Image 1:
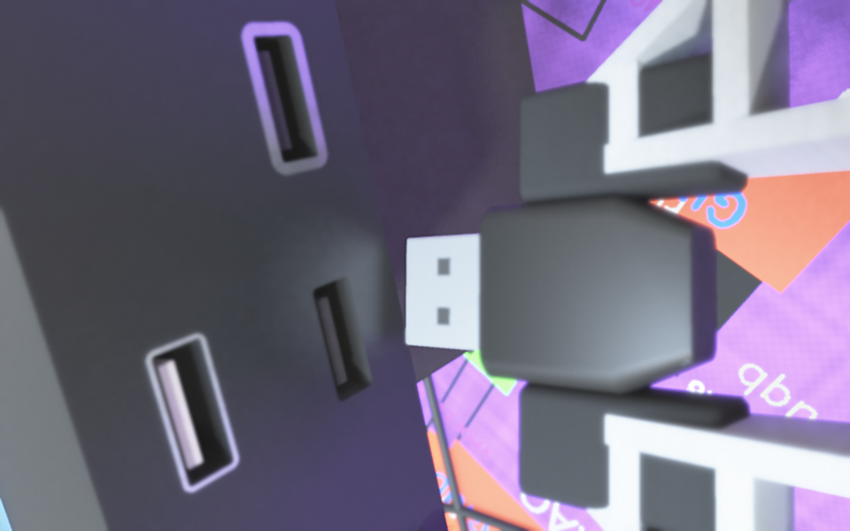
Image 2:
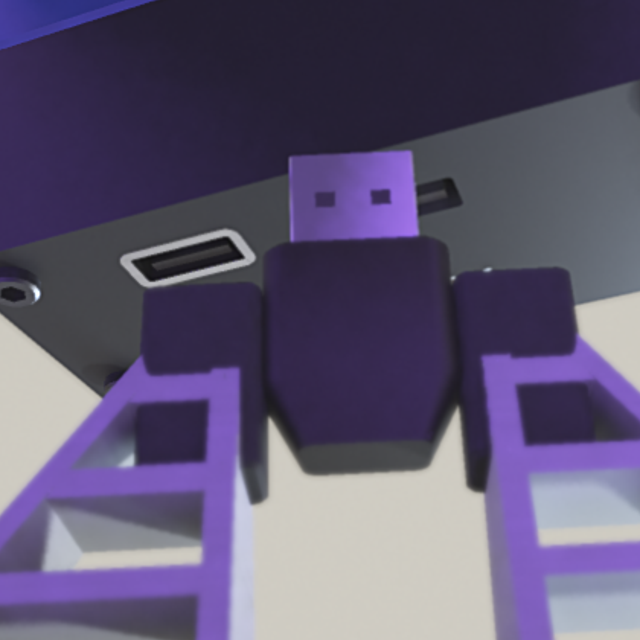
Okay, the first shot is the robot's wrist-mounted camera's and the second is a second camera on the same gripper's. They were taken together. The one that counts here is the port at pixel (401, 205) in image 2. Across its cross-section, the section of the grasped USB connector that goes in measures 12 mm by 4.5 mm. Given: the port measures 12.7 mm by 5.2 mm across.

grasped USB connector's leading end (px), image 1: (418,291)
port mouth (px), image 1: (343,338)
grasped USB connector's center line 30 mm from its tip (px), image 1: (679,293)
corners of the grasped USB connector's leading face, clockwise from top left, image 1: (405,238), (431,240), (430,342), (404,344)
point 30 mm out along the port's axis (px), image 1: (604,360)
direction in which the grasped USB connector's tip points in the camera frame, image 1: [-0.75, 0.02, 0.67]
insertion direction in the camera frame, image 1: [-0.75, 0.02, 0.67]
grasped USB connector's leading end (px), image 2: (351,167)
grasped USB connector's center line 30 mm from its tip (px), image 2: (364,437)
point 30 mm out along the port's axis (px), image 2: (420,457)
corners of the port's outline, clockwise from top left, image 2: (337,205), (451,176), (464,205), (354,232)
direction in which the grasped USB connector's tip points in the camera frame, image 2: [-0.05, -0.88, 0.47]
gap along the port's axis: 2.3 mm
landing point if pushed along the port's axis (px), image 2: (350,149)
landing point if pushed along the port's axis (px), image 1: (404,291)
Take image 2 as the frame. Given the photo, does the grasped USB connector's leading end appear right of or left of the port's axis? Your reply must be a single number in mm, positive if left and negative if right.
4.9
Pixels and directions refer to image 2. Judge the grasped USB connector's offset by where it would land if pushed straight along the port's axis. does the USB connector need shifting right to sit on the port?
yes
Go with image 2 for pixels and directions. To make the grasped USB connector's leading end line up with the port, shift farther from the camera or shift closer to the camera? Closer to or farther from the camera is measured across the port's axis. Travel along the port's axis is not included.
farther
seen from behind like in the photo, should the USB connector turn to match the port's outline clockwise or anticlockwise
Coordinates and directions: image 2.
anticlockwise
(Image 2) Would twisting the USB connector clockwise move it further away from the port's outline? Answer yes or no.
Yes
